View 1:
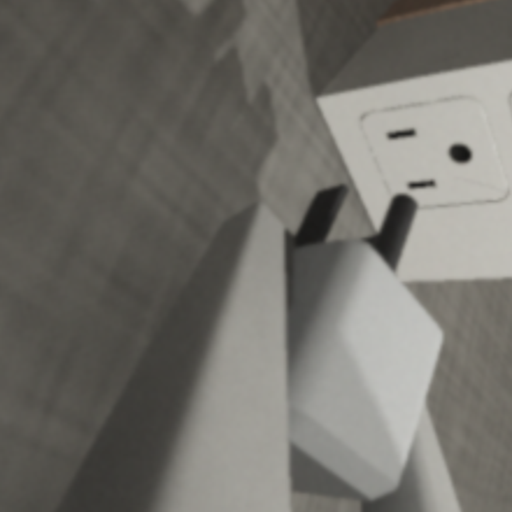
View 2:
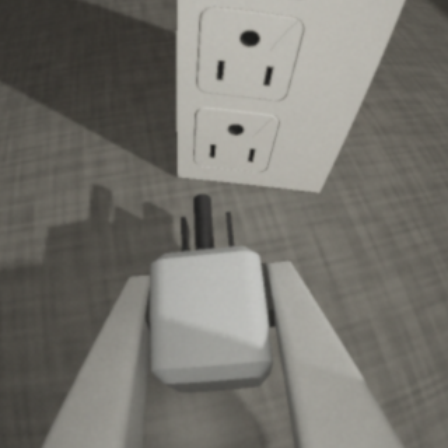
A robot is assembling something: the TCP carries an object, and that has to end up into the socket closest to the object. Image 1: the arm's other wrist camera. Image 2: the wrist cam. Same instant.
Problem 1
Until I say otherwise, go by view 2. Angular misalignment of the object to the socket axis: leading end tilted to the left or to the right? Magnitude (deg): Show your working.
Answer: Leading end at x=204, y=209
30 mm back along its center line: x=211, y=314
If it were straight, that would be at x=193, y=314
The difference has a component of 18.1 px to the right
At about 4.17 px/mm, that's 18.1 / 4.17 = 4.3 mm
Its rear end leans asin(4.3 / 30) = 8° that way, so its leading end points to the left
Answer: left, 8 degrees

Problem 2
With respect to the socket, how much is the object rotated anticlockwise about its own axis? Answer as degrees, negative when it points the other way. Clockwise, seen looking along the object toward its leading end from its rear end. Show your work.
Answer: Across its leading end, its midline runs from x=179, y=212 to x=230, y=206
Matched to the socket, that would run from x=178, y=210 to x=230, y=209
So it's rolled about 9° anticlockwise
Answer: 9

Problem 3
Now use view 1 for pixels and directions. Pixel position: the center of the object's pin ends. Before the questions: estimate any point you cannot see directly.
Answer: x=377, y=208

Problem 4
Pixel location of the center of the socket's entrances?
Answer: x=433, y=157

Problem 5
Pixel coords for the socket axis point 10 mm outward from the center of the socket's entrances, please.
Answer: x=419, y=185

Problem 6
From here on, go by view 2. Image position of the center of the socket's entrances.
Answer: x=233, y=142

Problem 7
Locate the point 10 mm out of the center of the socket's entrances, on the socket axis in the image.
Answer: x=232, y=166

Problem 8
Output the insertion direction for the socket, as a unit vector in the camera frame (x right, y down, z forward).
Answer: [0.06, -0.85, 0.53]

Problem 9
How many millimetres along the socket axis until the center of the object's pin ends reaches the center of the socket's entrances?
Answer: 25.9 mm

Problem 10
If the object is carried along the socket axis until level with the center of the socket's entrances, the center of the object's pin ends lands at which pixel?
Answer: x=212, y=141

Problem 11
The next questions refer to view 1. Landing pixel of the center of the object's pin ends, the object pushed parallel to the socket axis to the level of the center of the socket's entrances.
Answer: x=421, y=129

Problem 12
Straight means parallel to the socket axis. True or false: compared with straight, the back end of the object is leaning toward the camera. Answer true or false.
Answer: false

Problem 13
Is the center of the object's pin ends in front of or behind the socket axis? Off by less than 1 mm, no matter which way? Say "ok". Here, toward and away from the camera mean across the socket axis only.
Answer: in front

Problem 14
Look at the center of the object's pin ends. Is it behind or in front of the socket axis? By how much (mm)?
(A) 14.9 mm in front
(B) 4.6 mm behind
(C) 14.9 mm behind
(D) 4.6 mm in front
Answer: D
